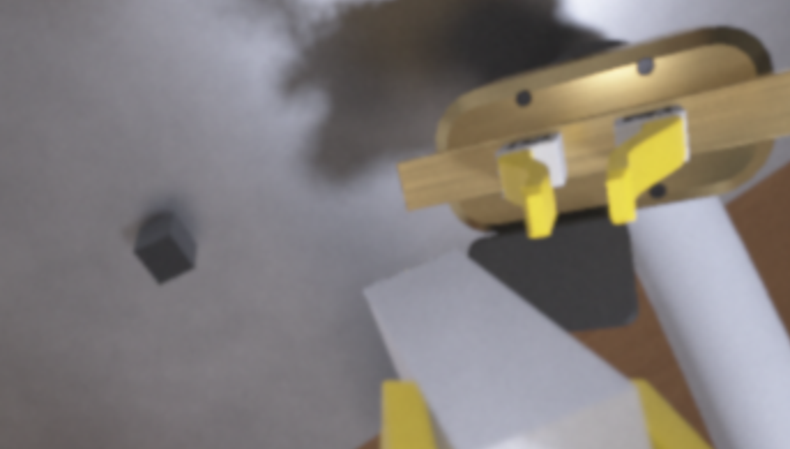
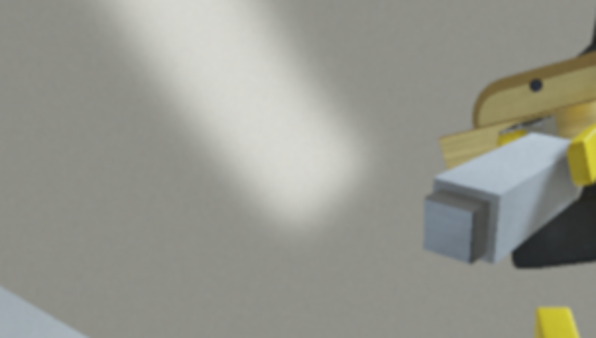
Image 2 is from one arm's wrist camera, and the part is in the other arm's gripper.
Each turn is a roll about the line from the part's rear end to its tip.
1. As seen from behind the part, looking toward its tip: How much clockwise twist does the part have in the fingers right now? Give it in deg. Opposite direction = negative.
-21
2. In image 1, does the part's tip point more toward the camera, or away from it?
Away
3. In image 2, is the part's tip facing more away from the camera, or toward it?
Toward
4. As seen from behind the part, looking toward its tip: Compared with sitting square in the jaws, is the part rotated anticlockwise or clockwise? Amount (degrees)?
21° anticlockwise
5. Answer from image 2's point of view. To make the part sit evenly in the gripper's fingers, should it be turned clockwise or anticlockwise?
Anticlockwise
